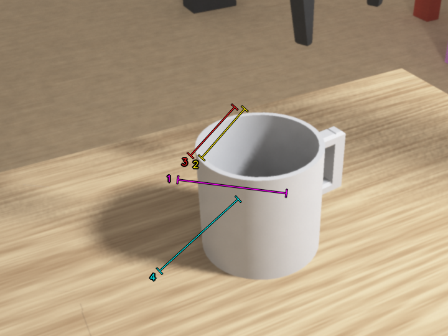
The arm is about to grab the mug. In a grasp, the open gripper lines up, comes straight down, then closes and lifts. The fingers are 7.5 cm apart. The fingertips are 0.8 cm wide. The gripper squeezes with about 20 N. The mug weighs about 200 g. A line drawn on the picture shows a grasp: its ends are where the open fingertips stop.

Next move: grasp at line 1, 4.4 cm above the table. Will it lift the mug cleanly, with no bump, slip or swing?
Yes.
